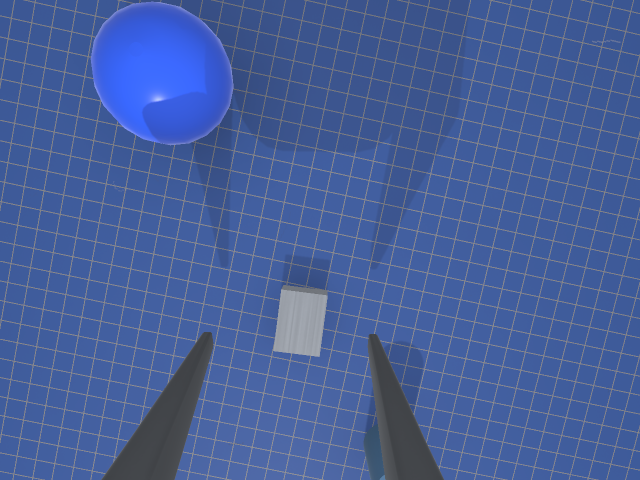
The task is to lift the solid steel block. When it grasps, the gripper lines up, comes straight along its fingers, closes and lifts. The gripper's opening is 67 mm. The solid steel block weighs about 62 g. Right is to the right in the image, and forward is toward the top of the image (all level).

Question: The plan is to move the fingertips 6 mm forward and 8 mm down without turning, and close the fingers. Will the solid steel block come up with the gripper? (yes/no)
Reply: no

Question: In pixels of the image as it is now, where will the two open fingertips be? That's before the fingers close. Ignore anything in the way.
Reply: (217, 319) and (366, 321)

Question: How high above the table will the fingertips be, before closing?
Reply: 19 mm

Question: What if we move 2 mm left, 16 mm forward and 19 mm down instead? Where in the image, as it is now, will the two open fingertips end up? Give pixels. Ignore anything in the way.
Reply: (218, 294) and (358, 295)
